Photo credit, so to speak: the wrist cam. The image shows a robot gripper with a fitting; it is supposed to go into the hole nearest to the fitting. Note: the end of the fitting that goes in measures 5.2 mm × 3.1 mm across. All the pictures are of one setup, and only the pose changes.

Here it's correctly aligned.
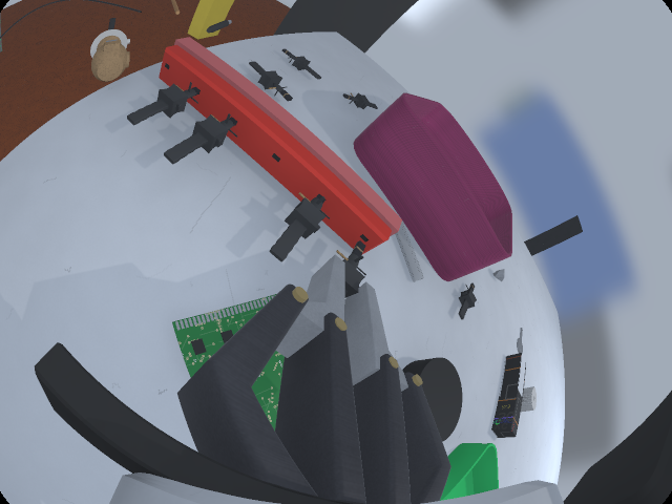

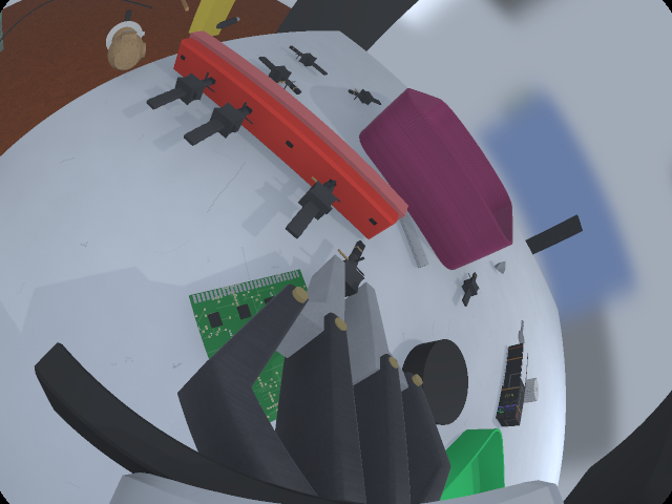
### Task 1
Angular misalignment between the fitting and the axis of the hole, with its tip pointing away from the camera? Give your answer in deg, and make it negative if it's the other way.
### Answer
0

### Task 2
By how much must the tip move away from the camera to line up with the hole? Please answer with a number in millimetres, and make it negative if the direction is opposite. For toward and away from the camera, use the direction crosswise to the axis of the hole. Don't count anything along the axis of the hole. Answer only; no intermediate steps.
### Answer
-3.2

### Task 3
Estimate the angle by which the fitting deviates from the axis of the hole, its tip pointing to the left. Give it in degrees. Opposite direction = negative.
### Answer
0
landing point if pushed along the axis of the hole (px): [370, 224]
